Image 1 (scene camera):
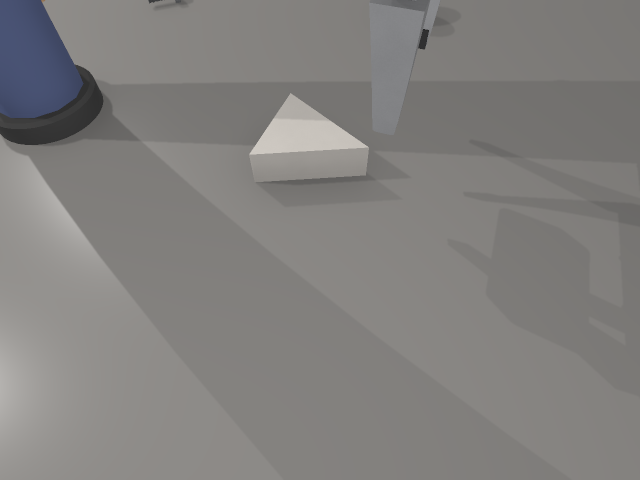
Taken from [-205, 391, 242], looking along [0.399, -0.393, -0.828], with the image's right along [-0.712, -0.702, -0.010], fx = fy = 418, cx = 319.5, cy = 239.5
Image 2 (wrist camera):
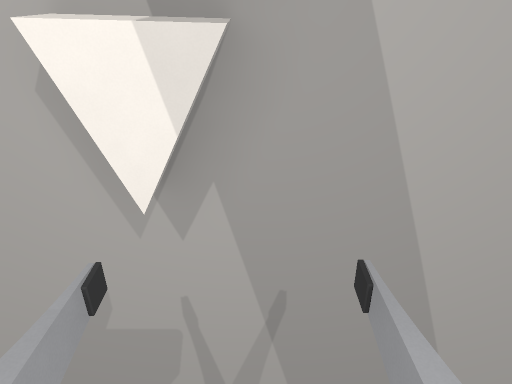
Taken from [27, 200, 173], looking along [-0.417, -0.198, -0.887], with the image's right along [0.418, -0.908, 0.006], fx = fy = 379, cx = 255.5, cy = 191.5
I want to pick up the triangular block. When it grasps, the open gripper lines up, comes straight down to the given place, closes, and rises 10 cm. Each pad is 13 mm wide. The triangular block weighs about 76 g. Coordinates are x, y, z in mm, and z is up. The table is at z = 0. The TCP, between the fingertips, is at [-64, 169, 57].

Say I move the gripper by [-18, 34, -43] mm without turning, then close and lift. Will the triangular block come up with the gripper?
No.
